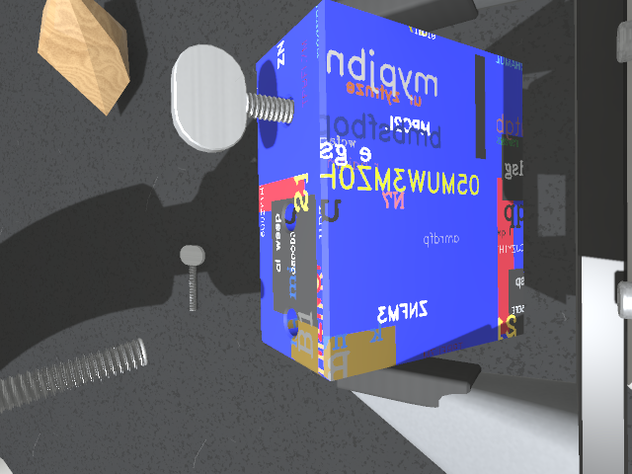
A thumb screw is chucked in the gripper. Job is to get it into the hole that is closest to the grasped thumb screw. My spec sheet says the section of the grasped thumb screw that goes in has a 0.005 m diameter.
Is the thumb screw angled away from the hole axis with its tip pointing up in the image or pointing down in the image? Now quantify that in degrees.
Up, 9°

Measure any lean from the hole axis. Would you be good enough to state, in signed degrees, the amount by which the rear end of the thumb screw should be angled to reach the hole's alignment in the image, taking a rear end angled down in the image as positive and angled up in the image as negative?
-9°

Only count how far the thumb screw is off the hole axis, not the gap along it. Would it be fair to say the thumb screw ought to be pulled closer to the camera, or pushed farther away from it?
pushed

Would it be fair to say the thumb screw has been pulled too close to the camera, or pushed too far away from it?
pulled

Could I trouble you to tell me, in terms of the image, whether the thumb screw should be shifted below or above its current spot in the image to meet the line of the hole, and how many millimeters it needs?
Above, 1.1 mm

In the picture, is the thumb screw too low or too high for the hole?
It's too low in the picture.
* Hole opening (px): (290, 322)
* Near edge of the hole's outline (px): (296, 321)
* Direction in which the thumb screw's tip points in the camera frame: [0.82, -0.17, 0.55]
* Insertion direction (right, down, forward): [0.86, -0.02, 0.51]
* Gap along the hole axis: 29.5 mm
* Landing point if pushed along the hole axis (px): (294, 327)
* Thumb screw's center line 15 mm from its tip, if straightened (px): (39, 367)
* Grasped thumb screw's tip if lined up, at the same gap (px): (142, 344)
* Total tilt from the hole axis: 9°
